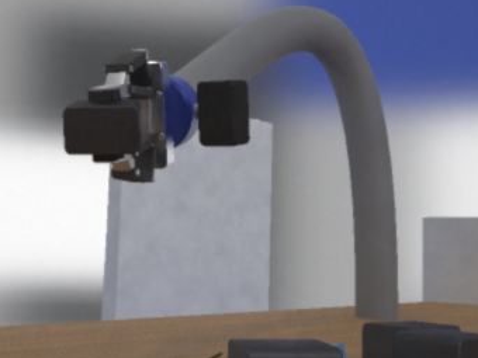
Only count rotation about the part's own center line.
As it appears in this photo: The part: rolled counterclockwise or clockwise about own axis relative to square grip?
clockwise
